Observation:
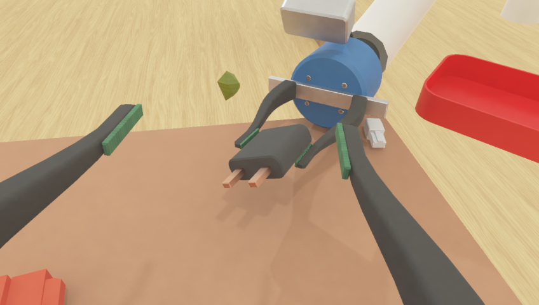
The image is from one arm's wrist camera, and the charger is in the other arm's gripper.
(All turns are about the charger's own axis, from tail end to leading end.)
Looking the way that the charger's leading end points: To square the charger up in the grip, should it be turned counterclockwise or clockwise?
counterclockwise
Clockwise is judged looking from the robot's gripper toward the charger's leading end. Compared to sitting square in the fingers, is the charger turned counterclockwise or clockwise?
clockwise
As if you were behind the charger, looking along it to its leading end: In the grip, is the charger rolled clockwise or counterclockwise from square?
clockwise
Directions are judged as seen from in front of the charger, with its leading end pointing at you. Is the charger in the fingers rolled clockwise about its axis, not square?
no
